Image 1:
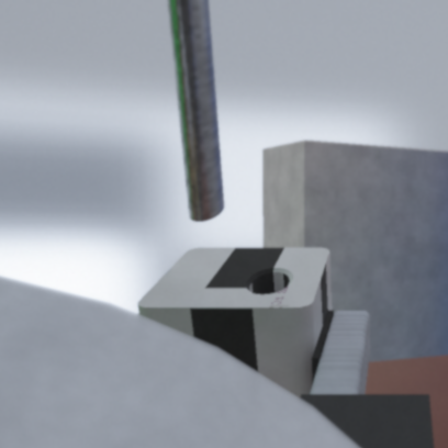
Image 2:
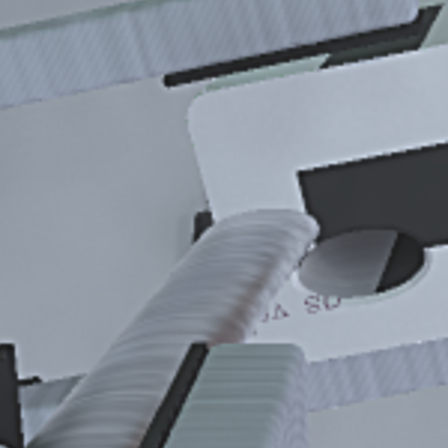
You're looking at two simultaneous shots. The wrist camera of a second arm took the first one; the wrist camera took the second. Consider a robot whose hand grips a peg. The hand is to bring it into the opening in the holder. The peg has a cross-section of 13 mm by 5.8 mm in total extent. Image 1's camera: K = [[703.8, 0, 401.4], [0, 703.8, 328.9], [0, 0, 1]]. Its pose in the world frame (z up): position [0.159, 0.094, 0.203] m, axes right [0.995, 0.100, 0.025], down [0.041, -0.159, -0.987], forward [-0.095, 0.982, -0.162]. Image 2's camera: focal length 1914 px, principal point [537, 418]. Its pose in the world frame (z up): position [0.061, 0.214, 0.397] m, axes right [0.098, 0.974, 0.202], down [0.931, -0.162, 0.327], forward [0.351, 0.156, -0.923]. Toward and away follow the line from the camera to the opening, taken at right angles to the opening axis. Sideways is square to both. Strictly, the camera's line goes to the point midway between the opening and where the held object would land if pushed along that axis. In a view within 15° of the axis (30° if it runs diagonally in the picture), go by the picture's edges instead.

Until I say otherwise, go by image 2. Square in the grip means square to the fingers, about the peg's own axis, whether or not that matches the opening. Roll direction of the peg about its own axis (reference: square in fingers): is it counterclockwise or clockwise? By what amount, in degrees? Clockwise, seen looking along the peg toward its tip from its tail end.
13° counterclockwise
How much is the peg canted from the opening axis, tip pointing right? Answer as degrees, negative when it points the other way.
2
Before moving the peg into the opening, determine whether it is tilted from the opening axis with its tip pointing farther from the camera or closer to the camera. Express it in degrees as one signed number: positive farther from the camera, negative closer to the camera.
-5
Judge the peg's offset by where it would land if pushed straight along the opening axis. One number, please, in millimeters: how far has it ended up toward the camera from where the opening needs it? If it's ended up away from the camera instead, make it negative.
+3 mm
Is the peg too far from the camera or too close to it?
Too close to the camera, by 3 mm.
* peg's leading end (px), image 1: [207, 209]
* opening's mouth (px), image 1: [269, 280]
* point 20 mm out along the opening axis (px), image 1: [261, 180]
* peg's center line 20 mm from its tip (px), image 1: [197, 96]
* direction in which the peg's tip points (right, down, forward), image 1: [-0.05, 0.88, 0.47]
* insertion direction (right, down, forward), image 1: [0.00, 0.92, 0.39]
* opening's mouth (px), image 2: [360, 265]
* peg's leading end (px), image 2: [258, 237]
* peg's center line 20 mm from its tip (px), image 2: [206, 306]
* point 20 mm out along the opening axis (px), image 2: [336, 321]
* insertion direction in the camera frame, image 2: [0.04, -0.36, 0.93]
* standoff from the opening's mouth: 16 mm
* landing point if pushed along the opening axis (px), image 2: [283, 198]
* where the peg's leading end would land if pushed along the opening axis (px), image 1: [216, 291]
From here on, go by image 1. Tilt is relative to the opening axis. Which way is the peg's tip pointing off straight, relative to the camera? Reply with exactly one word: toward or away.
away
